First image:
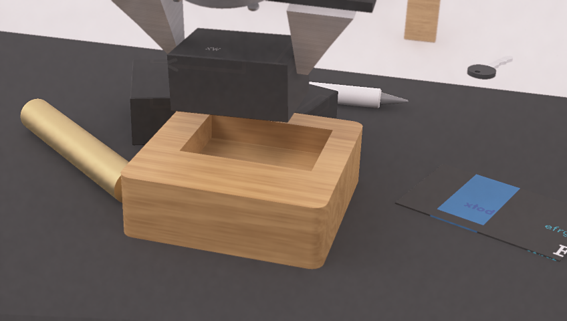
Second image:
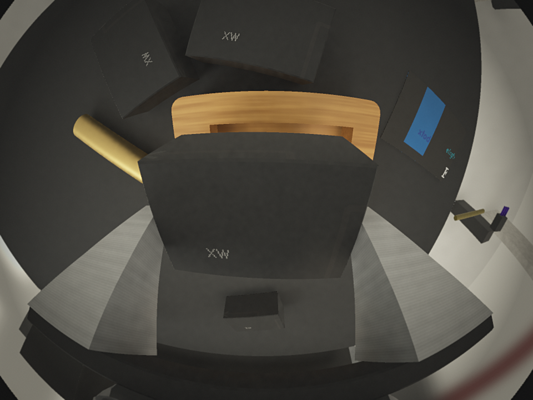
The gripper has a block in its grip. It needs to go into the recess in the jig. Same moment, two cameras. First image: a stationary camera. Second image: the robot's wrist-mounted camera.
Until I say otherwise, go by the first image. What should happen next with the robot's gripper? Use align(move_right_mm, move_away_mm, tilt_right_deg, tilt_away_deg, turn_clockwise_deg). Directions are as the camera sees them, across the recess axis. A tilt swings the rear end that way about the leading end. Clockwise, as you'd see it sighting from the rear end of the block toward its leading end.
align(8.6, -5.9, 3, -1, 0)
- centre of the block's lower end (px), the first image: [241, 101]
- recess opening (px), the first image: [258, 140]
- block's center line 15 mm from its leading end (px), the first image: [240, 72]
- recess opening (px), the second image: [282, 172]
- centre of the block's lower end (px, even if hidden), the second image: [260, 183]
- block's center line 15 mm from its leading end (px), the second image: [257, 204]
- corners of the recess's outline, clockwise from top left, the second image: [209, 124], [353, 127], [338, 212], [219, 213]
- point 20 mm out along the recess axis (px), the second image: [286, 193]
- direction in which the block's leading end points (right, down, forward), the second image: [0.05, -0.50, 0.86]
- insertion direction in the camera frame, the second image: [0.00, -0.51, 0.86]
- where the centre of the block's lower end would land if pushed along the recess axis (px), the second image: [261, 166]
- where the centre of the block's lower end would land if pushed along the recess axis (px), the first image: [241, 134]
